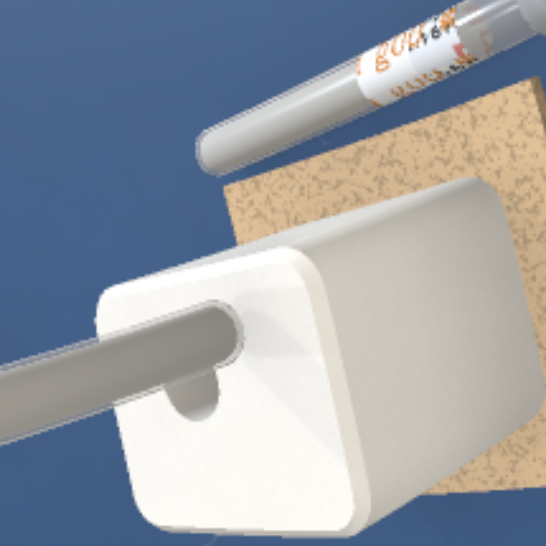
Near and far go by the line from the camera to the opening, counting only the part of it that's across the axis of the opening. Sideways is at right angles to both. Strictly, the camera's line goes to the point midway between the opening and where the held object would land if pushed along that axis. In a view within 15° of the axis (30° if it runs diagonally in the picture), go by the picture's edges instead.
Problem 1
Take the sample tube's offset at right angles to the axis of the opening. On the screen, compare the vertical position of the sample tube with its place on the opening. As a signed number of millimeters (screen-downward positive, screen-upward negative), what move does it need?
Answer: +6 mm

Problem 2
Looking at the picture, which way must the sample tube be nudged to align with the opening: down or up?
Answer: Down

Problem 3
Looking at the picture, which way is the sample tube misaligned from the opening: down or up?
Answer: Up

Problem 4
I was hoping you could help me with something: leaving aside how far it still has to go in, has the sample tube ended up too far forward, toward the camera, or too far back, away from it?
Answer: forward

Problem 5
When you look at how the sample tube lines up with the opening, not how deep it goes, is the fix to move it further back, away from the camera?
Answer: Yes

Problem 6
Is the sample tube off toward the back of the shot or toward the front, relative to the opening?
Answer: Toward the front
